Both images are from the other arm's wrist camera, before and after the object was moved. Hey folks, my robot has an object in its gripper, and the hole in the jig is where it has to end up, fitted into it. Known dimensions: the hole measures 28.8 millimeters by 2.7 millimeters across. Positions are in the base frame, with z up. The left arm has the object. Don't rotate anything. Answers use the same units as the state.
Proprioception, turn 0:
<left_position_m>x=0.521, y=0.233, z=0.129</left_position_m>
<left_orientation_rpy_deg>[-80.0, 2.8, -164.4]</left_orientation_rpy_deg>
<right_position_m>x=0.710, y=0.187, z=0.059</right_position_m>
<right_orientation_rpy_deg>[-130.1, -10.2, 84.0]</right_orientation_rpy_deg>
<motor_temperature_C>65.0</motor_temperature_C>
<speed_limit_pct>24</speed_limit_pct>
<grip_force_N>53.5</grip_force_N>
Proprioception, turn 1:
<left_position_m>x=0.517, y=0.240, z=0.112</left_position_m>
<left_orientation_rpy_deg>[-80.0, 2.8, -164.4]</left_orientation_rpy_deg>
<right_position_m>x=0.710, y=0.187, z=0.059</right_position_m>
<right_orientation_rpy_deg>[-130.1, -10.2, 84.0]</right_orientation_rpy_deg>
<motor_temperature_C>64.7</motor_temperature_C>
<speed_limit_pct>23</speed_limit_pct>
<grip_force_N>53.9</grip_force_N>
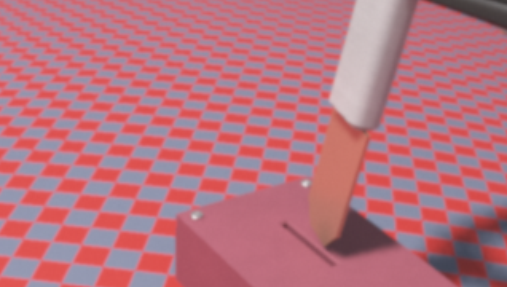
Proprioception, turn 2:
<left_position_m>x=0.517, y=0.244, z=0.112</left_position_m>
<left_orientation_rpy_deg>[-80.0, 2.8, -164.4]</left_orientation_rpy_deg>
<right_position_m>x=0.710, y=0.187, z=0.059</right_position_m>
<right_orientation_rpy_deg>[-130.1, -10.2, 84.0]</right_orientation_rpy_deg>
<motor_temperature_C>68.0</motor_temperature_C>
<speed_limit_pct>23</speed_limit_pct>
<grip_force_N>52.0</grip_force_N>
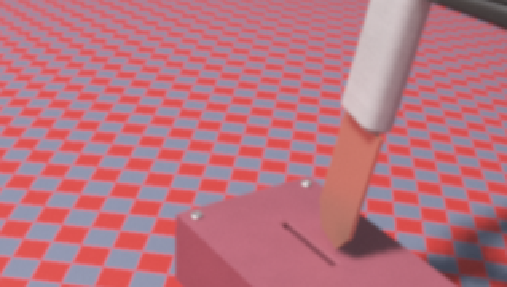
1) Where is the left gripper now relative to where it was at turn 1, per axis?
x=0.000, y=0.004, z=0.000

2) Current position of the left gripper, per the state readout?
x=0.517, y=0.244, z=0.112
